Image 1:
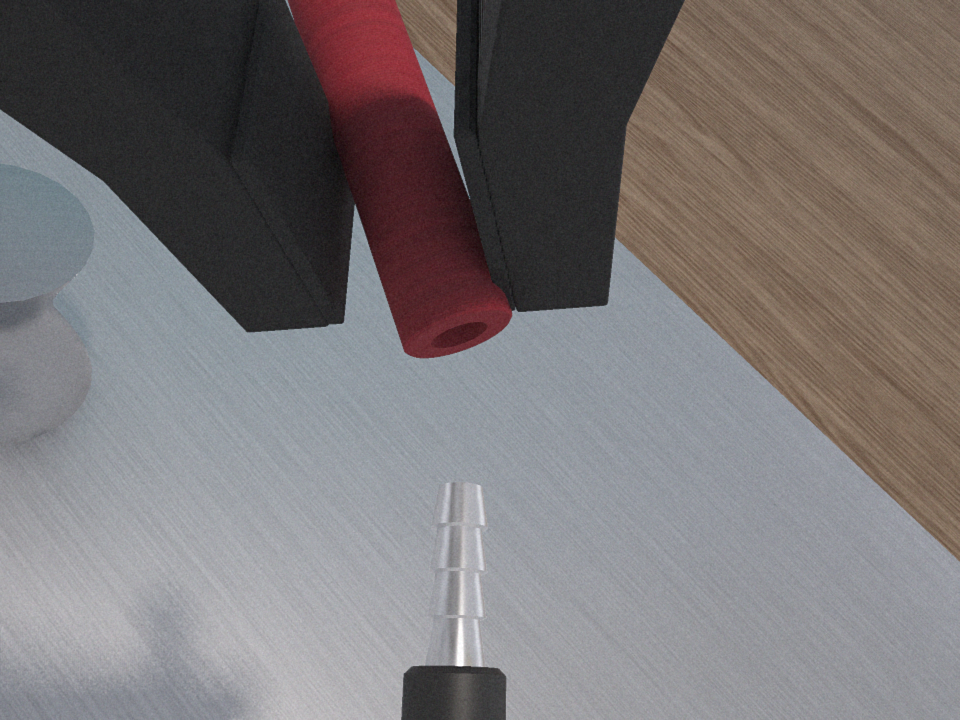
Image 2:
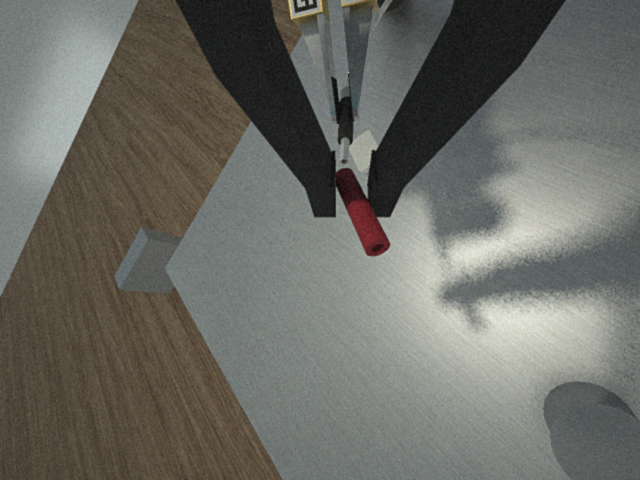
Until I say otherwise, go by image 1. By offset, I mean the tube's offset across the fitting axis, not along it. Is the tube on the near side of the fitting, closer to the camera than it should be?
Yes
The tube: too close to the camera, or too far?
Too close
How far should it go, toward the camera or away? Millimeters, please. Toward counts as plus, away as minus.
-3.4 mm
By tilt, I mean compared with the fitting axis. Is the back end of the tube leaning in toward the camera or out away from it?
toward
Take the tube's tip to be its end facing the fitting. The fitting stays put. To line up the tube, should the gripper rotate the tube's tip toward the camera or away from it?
Rotate the tip 4° toward the camera.
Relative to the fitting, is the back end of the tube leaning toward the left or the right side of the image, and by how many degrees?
Toward the left side, 20 degrees
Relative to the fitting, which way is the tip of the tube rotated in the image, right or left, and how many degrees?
Right, 20 degrees
